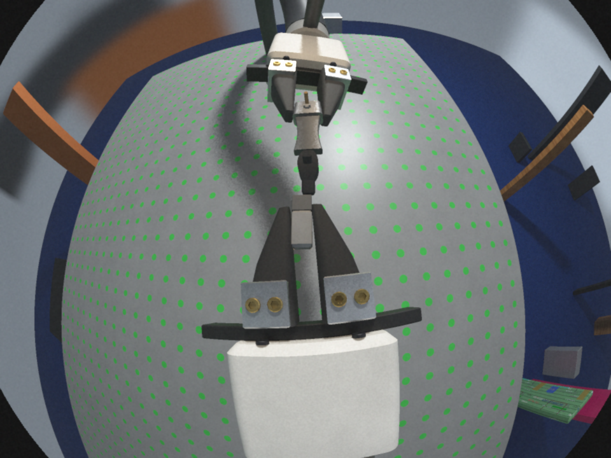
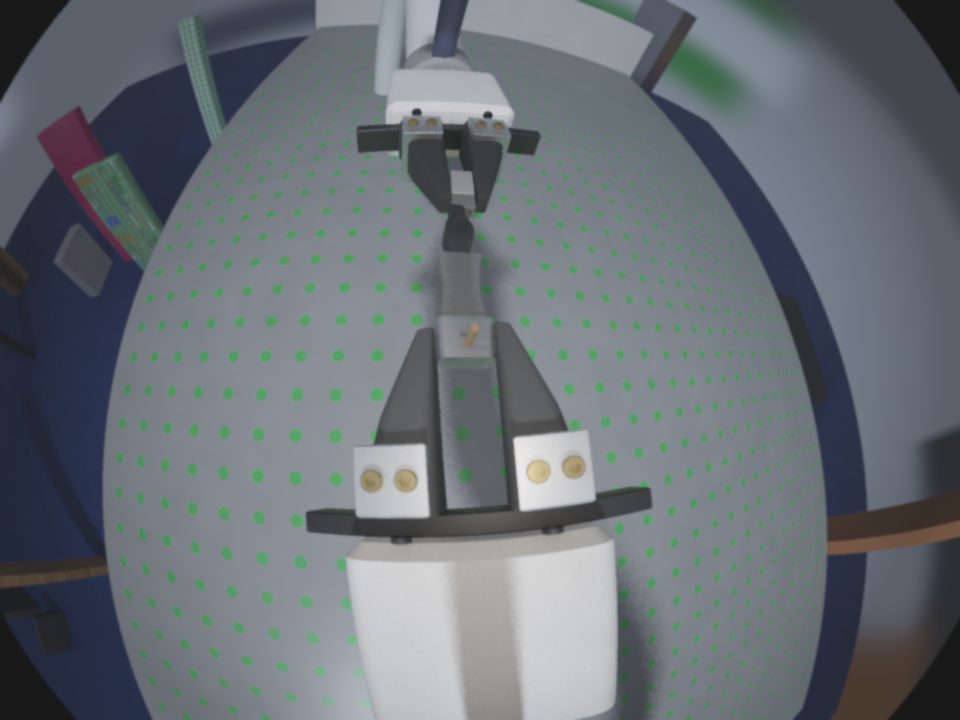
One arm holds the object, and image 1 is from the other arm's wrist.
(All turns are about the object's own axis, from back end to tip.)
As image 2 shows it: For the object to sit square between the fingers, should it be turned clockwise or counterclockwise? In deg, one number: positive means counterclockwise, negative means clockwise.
13.4
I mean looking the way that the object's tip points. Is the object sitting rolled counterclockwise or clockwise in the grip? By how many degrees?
Clockwise, 13.4°
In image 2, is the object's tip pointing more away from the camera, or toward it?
Away
